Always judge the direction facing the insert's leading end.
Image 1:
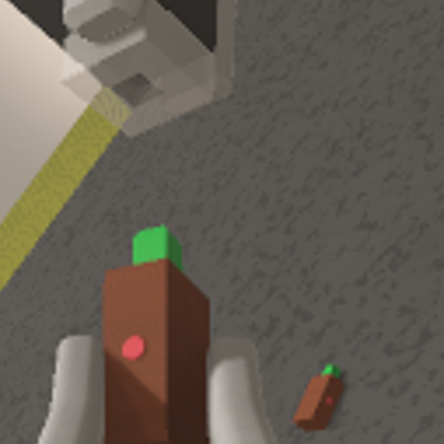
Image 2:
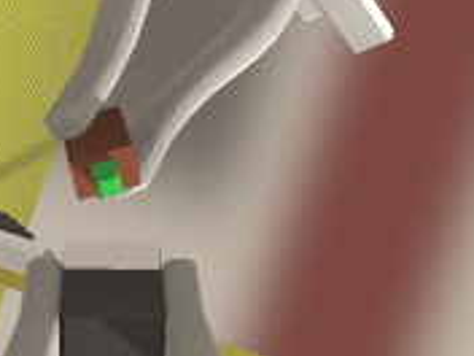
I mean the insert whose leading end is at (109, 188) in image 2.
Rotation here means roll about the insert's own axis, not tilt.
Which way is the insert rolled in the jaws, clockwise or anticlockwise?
Clockwise
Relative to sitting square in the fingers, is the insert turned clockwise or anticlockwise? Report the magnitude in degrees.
Clockwise, 26°
